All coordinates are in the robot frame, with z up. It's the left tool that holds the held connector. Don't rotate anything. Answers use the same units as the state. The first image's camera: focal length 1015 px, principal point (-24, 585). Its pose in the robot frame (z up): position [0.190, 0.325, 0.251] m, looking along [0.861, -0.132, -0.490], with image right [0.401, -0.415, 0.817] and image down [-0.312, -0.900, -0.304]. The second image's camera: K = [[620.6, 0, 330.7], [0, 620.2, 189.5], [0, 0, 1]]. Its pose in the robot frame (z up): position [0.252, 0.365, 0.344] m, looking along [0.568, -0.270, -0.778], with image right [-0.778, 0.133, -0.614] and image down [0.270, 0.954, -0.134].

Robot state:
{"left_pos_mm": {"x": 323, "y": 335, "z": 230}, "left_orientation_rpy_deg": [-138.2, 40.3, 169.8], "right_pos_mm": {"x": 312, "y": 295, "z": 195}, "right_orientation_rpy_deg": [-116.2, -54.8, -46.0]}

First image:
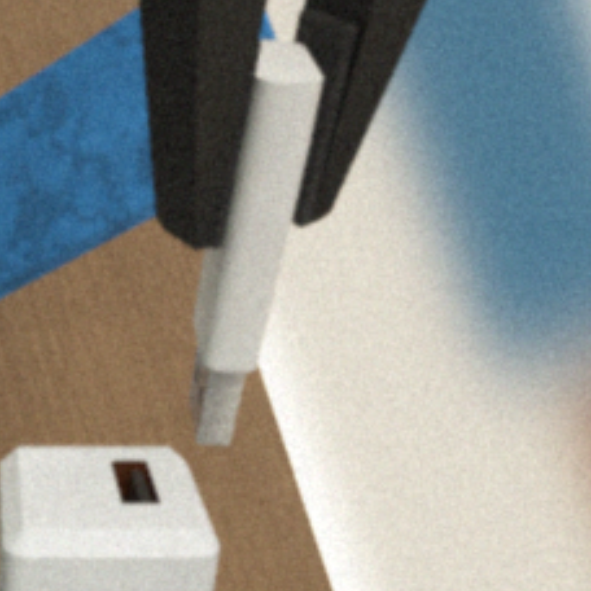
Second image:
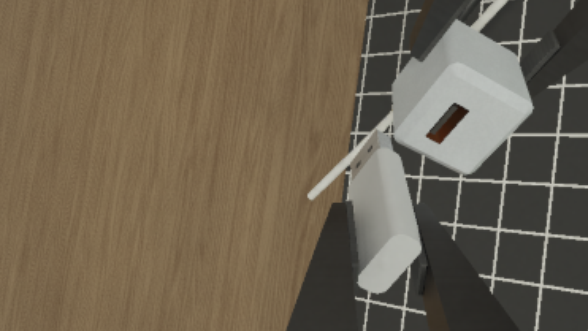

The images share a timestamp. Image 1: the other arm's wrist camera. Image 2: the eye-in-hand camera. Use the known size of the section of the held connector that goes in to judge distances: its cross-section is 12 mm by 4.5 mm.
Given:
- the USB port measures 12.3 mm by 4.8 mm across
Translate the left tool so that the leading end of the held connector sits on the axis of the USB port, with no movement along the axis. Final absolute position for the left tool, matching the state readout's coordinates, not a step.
{"x": 303, "y": 334, "z": 224}
